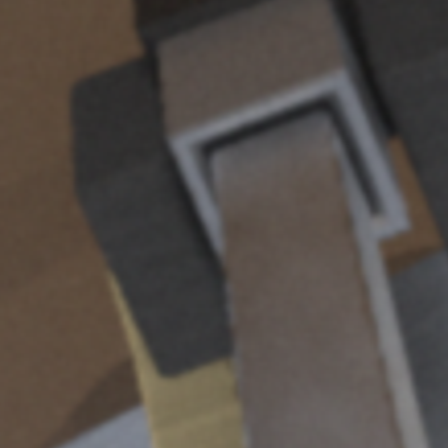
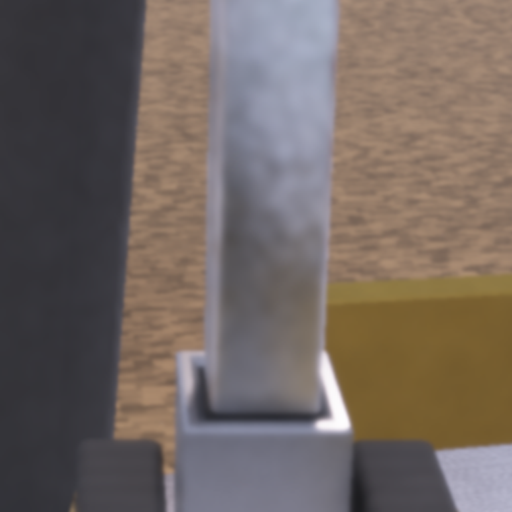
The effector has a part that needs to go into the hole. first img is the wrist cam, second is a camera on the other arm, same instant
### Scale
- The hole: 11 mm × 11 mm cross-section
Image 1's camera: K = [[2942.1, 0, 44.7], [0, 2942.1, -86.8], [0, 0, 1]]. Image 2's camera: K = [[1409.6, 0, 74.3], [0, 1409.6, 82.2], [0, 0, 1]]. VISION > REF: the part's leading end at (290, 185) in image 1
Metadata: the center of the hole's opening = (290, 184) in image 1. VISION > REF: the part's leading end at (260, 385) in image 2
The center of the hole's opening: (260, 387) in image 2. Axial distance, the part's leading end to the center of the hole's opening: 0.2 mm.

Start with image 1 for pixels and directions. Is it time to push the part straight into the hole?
Yes. It's lined up and straight, so guide it straight in.
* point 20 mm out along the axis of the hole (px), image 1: (310, 294)
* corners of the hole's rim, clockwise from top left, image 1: (199, 149), (330, 99), (379, 218), (250, 267)
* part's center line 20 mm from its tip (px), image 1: (310, 293)
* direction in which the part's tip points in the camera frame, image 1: [0.01, -0.30, 0.95]
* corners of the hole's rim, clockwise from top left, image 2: (197, 359), (310, 359), (327, 417), (205, 417)
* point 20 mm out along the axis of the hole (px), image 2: (266, 188)
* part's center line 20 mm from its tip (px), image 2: (266, 185)
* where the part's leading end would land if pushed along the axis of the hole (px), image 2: (260, 387)
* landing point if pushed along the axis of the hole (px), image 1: (290, 184)
